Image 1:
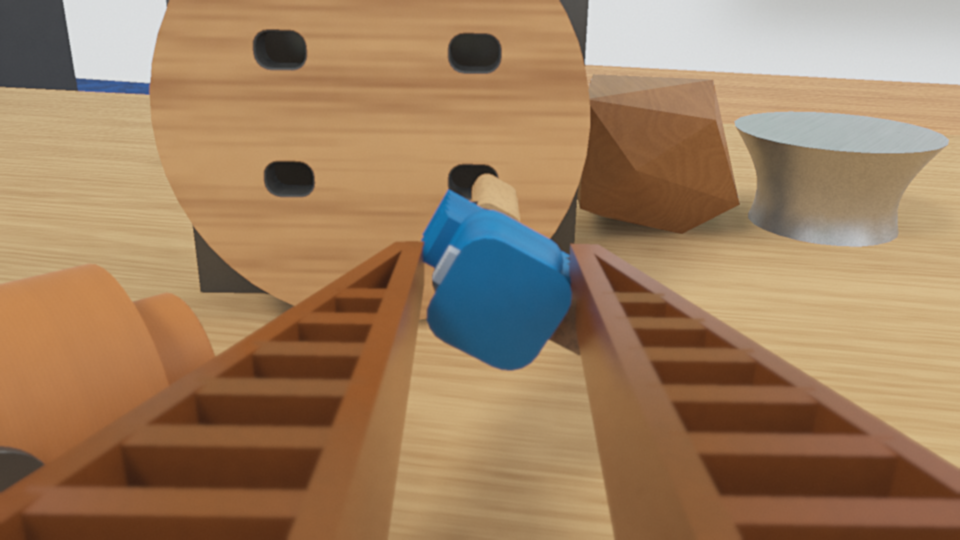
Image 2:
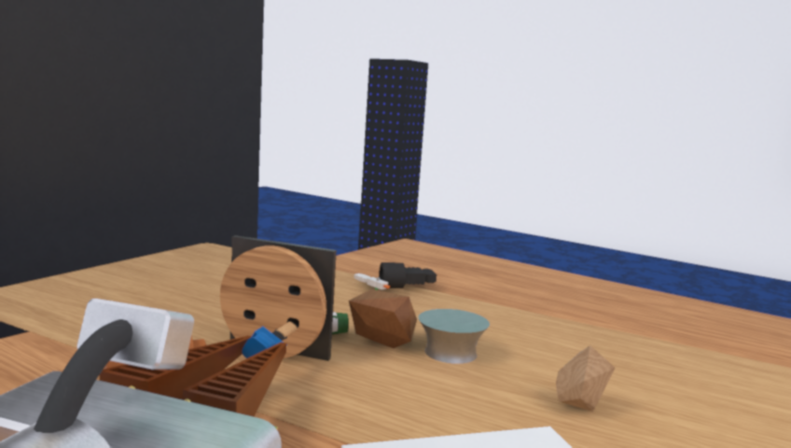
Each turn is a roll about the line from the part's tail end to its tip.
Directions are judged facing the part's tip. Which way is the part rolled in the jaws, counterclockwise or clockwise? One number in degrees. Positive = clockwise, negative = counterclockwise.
-29
